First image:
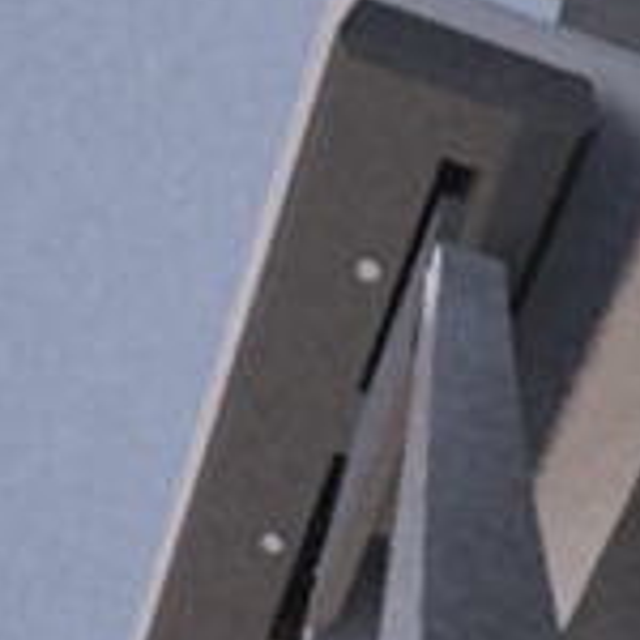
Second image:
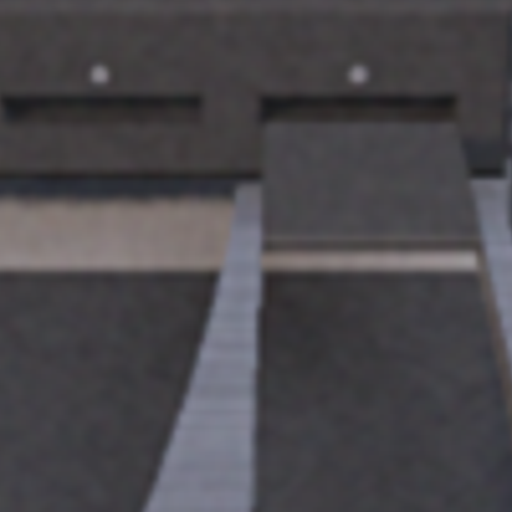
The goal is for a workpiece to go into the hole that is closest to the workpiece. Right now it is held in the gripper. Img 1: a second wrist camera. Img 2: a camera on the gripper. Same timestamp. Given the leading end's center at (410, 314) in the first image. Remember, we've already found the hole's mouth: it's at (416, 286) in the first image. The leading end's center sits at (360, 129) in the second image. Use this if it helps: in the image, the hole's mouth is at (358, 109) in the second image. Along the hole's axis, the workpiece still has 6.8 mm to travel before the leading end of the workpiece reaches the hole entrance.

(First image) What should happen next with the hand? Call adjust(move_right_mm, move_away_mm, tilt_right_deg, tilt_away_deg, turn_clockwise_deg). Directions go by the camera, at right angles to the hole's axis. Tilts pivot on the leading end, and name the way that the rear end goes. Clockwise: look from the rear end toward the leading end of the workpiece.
adjust(0.0, 0.0, 0, 0, 0)
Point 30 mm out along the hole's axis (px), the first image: (383, 439)
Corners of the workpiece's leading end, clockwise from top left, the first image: (443, 193), (465, 201), (380, 425), (359, 418)
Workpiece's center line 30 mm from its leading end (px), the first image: (371, 486)
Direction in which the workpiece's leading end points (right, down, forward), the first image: [0.06, -0.42, 0.91]
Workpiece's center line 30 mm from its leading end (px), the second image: (370, 236)
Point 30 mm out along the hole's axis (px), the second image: (367, 210)
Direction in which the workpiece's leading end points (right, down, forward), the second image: [0.00, -0.43, 0.90]
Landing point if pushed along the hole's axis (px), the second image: (358, 109)
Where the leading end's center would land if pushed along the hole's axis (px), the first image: (416, 285)
